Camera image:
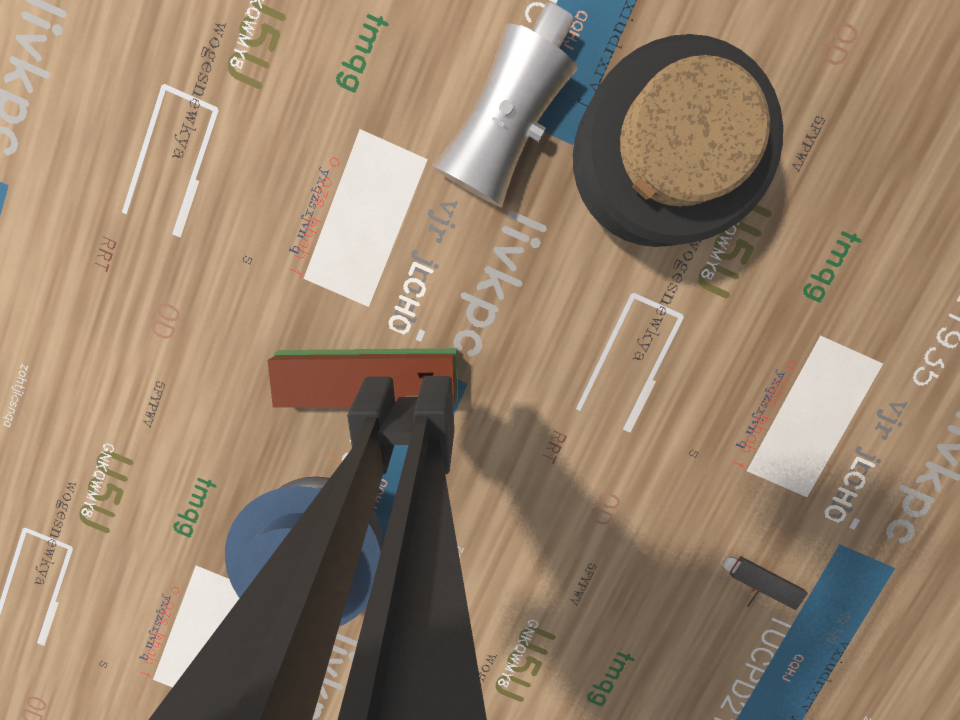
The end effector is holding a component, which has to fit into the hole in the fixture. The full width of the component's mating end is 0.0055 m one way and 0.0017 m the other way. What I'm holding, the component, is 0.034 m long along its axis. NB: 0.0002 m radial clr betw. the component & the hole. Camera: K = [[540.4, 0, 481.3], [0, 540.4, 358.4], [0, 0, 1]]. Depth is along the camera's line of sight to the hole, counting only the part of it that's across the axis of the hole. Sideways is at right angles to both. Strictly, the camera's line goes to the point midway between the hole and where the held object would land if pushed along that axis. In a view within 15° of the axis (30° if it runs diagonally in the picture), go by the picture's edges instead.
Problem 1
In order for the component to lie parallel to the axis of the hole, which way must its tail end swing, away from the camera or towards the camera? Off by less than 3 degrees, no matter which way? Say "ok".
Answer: ok
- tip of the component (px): (415,397)
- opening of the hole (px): (425,375)
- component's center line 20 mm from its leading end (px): (404,419)
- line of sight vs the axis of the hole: 17 degrees
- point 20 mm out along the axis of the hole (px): (417,392)
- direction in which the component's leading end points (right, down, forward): [0.03, -0.23, 0.97]
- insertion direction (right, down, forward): [0.02, -0.23, 0.97]
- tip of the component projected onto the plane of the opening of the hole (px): (425,375)
